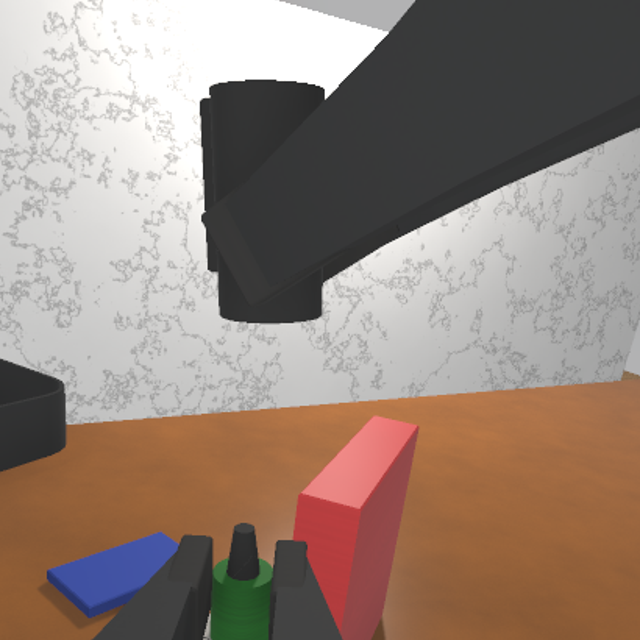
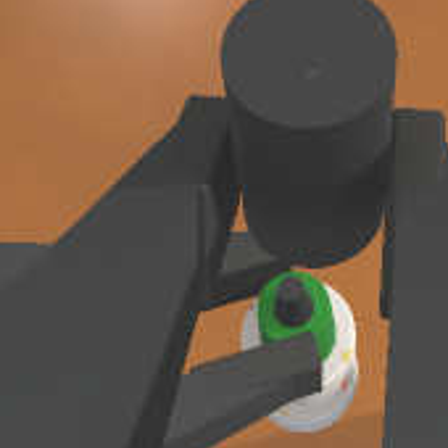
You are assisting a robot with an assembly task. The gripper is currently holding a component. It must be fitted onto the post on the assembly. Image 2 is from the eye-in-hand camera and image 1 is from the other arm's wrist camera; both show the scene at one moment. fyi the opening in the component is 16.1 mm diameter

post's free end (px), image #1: (244, 527)
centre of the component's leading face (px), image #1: (271, 315)
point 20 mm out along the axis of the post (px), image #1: (246, 441)
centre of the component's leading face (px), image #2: (314, 201)
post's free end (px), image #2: (290, 288)
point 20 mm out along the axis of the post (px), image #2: (283, 248)
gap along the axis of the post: 45 mm
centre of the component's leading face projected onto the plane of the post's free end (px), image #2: (324, 301)
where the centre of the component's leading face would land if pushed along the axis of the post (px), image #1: (264, 518)
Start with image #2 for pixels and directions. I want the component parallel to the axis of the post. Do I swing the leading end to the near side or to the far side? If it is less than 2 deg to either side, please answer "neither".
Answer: far side
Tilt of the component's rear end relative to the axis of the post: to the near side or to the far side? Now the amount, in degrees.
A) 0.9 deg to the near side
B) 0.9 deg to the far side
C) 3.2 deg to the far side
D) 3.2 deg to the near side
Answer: C
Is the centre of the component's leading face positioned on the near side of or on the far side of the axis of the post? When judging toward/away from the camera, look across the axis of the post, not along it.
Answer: near side
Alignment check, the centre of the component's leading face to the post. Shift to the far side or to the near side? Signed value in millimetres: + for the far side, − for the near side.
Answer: 3
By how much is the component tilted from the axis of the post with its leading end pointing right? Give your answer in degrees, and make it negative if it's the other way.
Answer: -1.5
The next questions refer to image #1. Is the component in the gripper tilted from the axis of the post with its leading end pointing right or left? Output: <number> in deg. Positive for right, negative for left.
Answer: 2.8
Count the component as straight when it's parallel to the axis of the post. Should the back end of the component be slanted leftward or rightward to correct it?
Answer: It should be slanted rightward.
